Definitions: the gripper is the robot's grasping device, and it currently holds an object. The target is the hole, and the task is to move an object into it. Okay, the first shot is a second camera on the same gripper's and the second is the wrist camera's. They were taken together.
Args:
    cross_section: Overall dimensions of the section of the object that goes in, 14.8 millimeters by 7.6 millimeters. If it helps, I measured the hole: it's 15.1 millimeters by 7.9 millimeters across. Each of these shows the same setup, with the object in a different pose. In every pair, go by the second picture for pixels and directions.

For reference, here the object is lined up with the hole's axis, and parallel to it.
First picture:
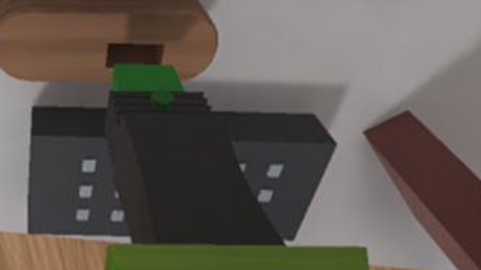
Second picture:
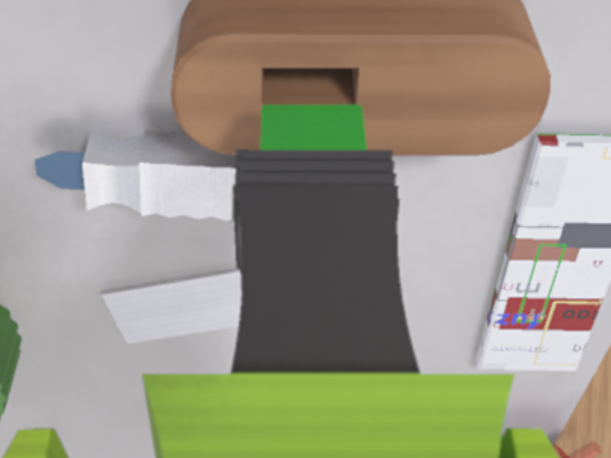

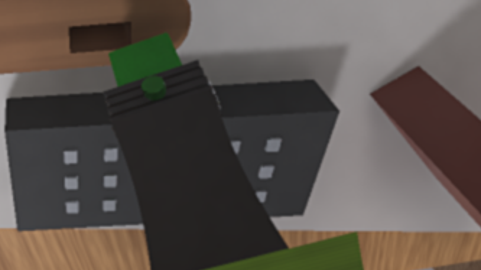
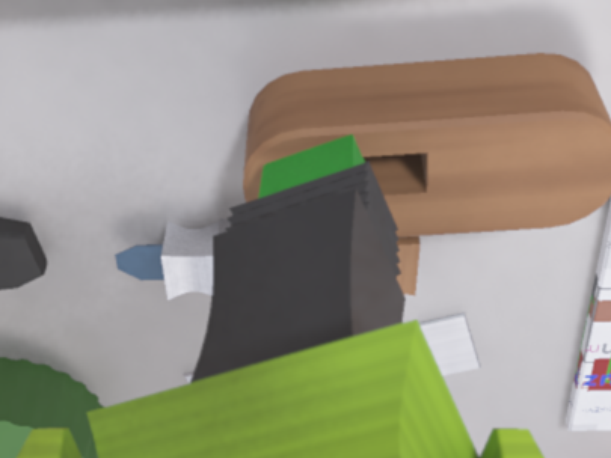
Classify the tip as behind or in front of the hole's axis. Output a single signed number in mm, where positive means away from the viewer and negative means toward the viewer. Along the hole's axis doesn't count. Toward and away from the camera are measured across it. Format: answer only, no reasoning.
-4.0

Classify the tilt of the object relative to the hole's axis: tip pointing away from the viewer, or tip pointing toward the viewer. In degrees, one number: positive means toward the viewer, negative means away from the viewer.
-5
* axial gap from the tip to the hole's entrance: 2.1 mm

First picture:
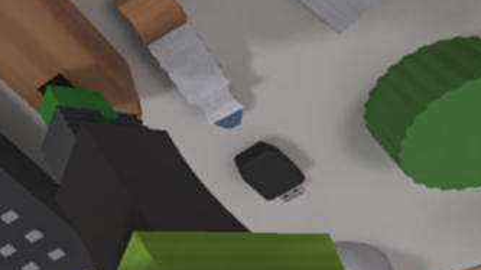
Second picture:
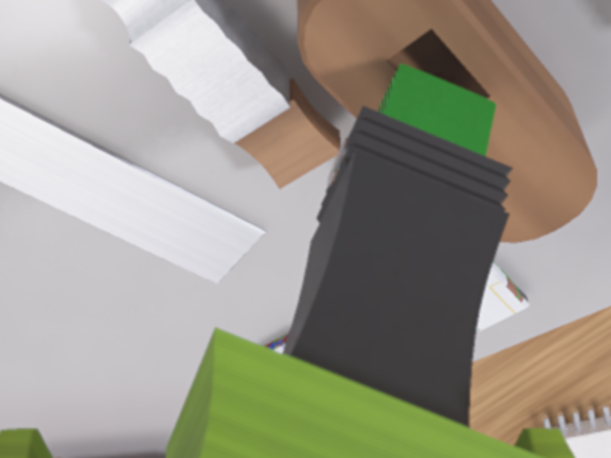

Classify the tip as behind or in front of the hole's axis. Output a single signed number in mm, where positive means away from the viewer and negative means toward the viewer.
+1.5

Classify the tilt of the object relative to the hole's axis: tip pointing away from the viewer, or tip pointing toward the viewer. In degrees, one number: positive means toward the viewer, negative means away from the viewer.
+1
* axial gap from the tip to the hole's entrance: 3.0 mm

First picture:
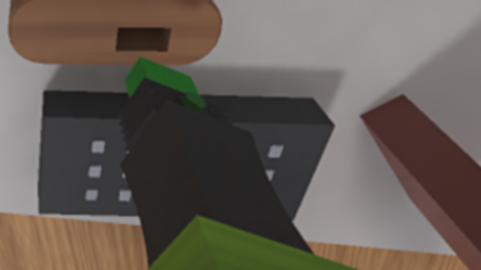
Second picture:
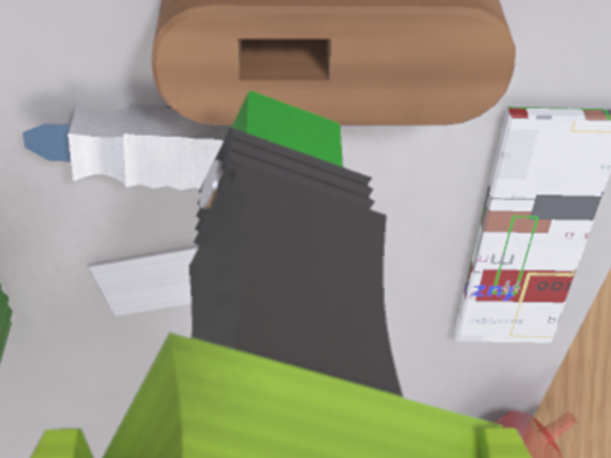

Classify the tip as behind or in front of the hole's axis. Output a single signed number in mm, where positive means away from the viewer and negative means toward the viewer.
0.0

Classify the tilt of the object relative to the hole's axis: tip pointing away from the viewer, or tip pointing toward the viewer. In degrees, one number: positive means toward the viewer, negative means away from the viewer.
0
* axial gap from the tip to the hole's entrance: 18.1 mm

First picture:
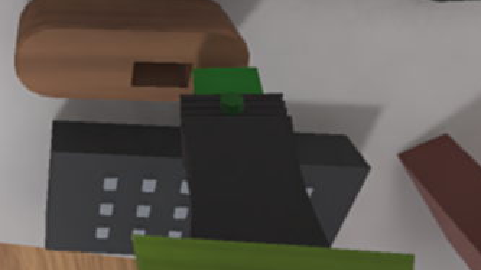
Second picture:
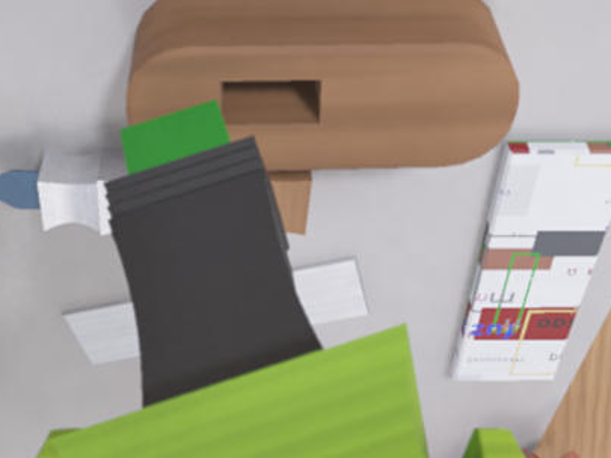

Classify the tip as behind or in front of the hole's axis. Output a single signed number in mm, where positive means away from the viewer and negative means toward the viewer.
+2.9

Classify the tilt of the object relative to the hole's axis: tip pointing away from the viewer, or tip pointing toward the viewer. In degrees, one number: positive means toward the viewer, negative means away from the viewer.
-1
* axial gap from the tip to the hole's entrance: 4.4 mm

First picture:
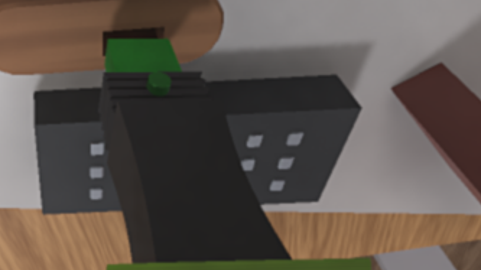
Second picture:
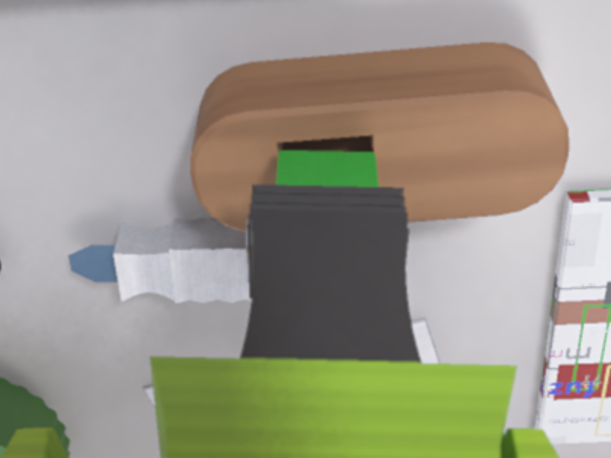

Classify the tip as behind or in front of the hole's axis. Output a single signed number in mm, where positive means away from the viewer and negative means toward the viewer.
0.0

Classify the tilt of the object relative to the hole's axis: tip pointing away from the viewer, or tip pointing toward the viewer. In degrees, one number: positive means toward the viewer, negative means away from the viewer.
-1
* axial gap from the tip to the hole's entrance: 3.4 mm
